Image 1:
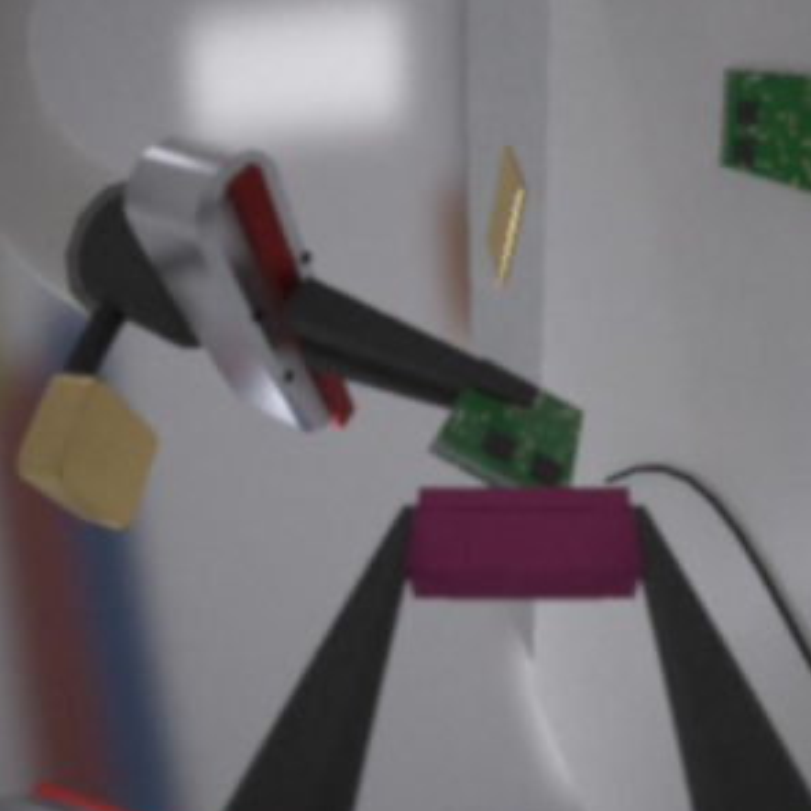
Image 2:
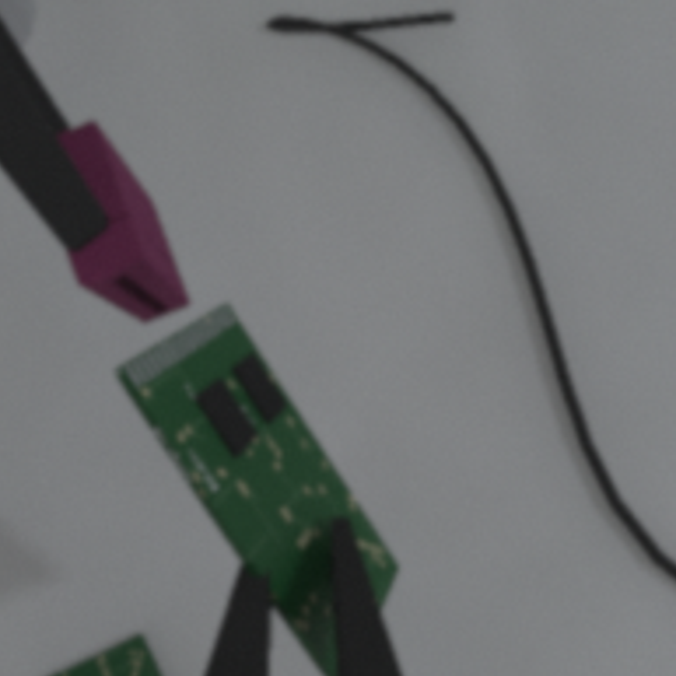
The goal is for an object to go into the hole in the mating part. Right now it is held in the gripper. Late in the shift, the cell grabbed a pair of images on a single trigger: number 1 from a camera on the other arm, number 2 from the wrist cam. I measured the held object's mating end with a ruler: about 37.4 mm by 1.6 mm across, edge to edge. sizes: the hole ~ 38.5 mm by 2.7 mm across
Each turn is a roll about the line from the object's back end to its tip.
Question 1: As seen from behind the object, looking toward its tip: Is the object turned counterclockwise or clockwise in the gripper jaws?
Counterclockwise
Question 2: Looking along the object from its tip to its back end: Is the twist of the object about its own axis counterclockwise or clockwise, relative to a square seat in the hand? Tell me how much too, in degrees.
Clockwise, 22.7°
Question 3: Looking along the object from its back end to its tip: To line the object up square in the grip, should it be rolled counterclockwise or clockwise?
Clockwise
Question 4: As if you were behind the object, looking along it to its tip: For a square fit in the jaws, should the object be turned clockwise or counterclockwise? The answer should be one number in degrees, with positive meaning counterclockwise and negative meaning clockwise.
-22.7
